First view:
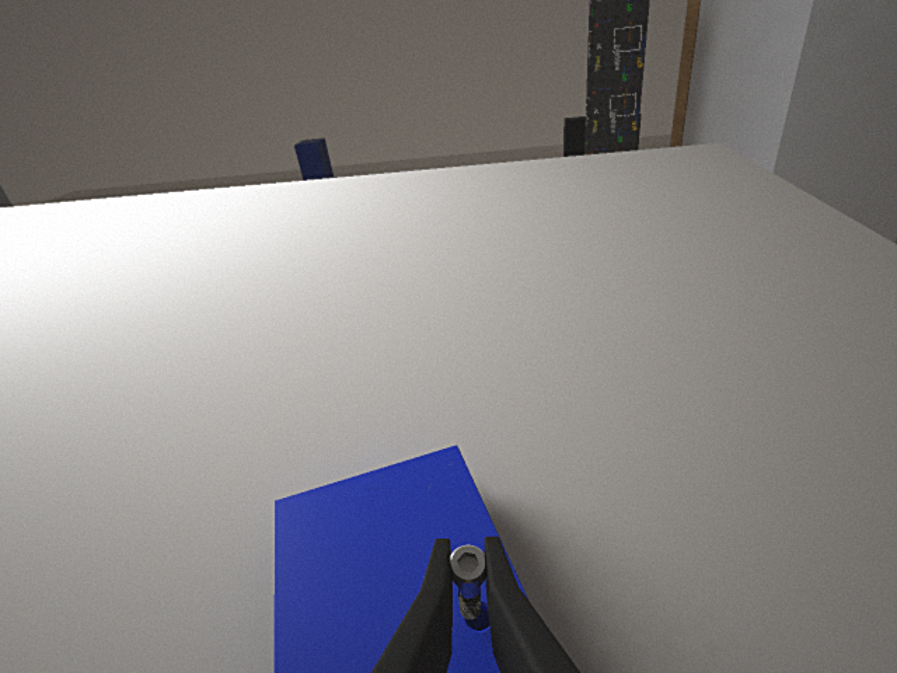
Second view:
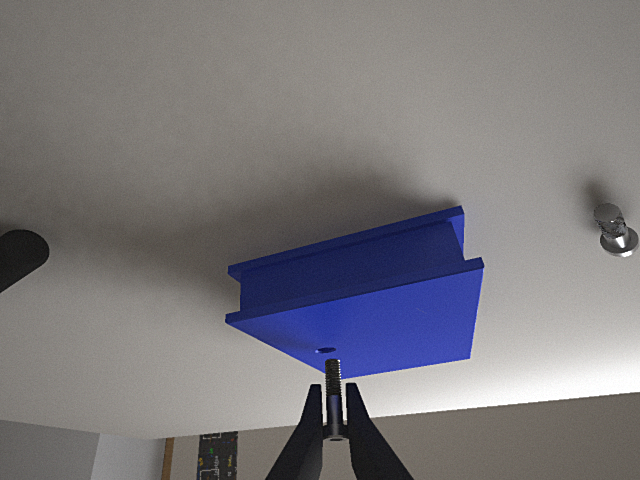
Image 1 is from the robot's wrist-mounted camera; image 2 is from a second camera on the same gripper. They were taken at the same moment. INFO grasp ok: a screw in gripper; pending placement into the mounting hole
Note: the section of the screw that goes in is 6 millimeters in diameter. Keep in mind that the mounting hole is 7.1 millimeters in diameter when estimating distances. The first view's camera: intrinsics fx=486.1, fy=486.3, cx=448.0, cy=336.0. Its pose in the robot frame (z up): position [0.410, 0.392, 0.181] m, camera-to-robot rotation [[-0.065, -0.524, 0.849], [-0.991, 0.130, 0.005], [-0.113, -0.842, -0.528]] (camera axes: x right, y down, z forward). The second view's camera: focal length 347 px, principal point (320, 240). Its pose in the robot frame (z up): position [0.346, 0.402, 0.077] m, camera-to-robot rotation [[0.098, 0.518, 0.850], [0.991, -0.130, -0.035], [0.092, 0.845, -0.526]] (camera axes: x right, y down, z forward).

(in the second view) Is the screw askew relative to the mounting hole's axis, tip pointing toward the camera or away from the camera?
Away

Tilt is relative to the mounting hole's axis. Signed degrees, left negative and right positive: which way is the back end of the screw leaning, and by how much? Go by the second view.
-4°

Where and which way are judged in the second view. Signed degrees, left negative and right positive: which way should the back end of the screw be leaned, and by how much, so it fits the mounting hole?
+4°
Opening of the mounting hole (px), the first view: (479, 616)
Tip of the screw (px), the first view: (470, 608)
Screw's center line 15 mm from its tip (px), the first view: (469, 584)
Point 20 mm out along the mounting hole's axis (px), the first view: (472, 574)
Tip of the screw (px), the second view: (332, 361)
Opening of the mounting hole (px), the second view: (325, 350)
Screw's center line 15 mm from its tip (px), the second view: (334, 402)
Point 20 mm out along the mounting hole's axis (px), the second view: (331, 406)
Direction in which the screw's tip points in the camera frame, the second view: [-0.02, -0.77, 0.63]
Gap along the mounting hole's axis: 4 mm
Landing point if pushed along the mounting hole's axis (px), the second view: (331, 349)
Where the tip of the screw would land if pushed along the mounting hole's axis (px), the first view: (471, 616)

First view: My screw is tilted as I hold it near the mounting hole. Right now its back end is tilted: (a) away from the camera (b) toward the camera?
b

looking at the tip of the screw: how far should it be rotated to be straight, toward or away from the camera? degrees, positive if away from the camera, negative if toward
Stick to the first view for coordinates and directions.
-8°

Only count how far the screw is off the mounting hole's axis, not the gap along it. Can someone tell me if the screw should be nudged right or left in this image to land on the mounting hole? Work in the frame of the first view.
It should be nudged right.
